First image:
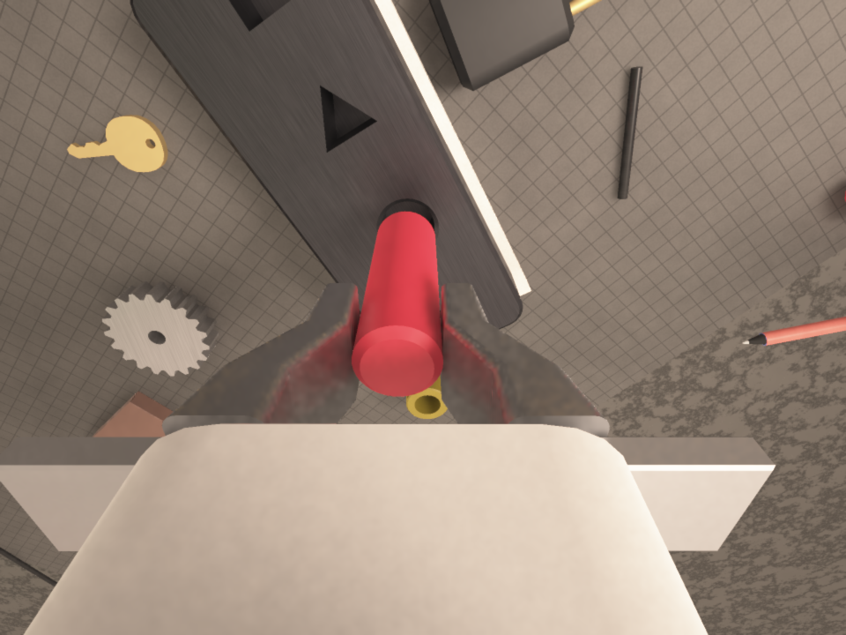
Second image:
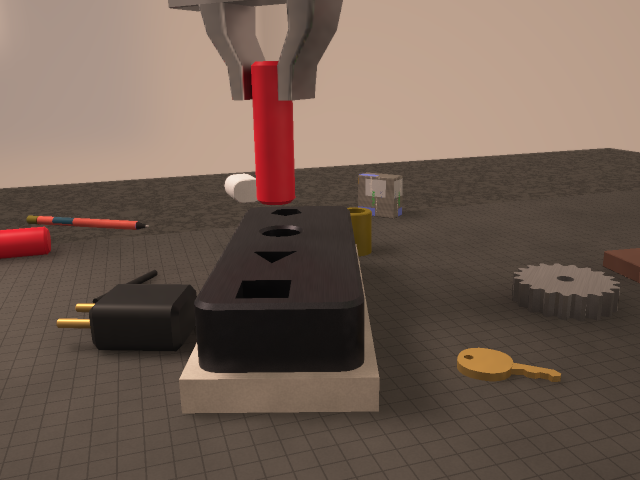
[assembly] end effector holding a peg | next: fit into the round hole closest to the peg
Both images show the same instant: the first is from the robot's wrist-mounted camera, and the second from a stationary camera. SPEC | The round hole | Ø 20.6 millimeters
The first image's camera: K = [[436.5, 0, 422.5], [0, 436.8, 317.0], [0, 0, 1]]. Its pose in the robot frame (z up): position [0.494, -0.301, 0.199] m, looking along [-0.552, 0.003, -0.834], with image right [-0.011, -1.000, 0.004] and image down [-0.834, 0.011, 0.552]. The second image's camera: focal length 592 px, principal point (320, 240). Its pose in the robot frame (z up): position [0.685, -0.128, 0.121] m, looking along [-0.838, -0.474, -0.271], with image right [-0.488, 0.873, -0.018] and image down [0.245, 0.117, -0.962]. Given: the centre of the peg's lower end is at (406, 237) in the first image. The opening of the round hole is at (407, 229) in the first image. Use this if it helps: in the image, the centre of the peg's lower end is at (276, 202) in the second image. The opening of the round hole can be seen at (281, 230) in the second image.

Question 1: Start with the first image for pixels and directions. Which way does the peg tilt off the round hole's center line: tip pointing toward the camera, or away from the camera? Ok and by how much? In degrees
0 degrees
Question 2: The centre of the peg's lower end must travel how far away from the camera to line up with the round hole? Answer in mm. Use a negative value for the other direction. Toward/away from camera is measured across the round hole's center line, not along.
+3.7
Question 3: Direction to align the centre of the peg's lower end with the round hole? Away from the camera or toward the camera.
away
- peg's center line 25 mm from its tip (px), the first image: (403, 270)
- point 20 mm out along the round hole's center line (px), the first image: (406, 251)
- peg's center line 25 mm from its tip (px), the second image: (274, 153)
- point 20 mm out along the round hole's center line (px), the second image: (279, 193)
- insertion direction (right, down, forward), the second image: [0.02, 0.96, 0.27]
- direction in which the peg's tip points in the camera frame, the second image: [0.02, 0.96, 0.27]
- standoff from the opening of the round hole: 16.4 mm
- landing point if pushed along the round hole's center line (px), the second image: (277, 232)
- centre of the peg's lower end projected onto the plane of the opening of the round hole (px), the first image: (407, 219)
